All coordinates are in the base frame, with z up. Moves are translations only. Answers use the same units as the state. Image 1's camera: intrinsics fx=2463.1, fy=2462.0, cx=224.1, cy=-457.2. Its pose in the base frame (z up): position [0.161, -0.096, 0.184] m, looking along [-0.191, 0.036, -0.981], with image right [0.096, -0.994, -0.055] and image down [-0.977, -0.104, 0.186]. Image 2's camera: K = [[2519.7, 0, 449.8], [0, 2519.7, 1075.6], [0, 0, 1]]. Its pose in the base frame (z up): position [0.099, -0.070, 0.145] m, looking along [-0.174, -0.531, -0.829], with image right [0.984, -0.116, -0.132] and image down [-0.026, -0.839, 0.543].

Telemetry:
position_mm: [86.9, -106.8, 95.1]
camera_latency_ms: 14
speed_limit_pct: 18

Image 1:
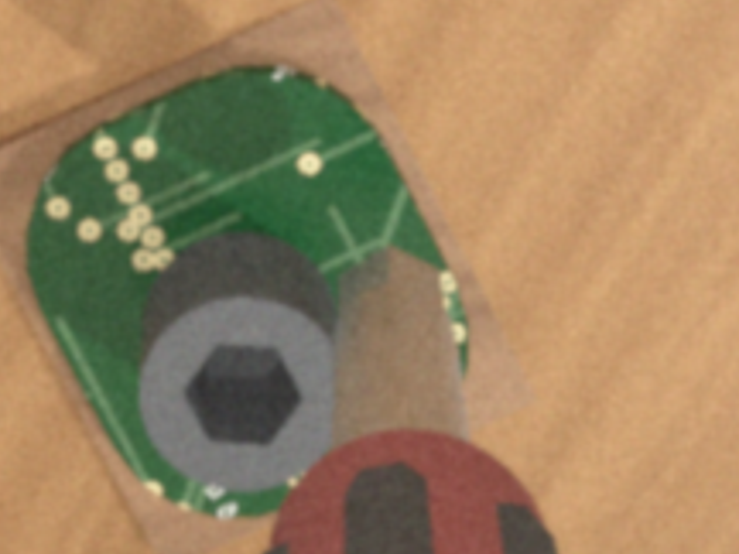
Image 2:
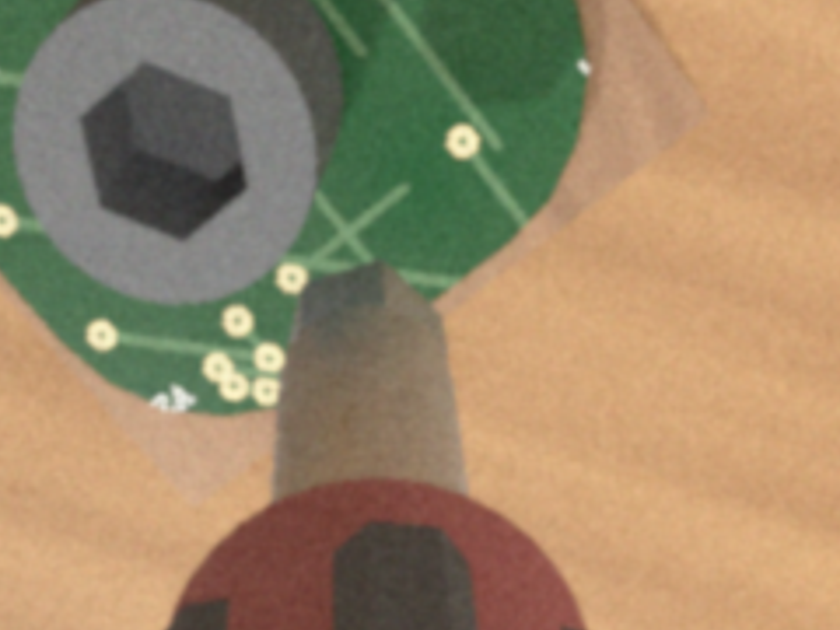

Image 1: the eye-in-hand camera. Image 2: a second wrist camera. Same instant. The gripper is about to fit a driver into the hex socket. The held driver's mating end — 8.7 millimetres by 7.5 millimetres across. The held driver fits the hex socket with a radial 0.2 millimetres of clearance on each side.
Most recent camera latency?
14 ms

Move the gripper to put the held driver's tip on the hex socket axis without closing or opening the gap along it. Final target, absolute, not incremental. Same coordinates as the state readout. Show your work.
Now at [86.9, -106.8, 95.1]
Move by [-8.9, 10.2, 1.0]
x: 86.9 - 8.9 = 78.0
y: -106.8 + 10.2 = -96.6
z: 95.1 + 1.0 = 96.1
Answer: [78.0, -96.6, 96.1]
